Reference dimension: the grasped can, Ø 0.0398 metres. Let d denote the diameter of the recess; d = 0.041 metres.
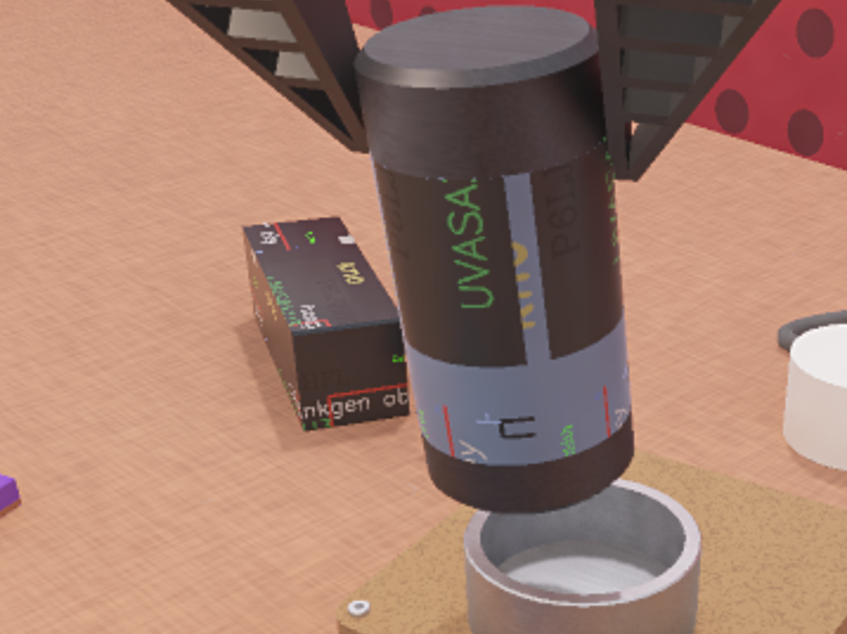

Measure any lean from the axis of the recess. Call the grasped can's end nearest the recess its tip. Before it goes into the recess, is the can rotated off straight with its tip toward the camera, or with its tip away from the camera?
It's rotated with its tip away from the camera.

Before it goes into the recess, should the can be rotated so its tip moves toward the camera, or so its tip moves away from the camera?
It should be rotated so its tip moves toward the camera.

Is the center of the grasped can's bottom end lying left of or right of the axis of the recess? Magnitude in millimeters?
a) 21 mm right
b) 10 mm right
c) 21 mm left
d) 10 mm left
d

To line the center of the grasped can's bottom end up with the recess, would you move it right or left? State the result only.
Right

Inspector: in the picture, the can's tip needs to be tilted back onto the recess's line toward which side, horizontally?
Left

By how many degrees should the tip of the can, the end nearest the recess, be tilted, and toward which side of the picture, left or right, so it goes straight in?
5° to the left
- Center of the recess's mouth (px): (583, 535)
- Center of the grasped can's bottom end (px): (532, 463)
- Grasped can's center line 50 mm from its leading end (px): (500, 214)
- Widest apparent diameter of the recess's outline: 205 px
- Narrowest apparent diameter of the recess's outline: 111 px
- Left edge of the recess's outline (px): (480, 535)
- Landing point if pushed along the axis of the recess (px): (533, 533)
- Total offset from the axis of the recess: 10 mm
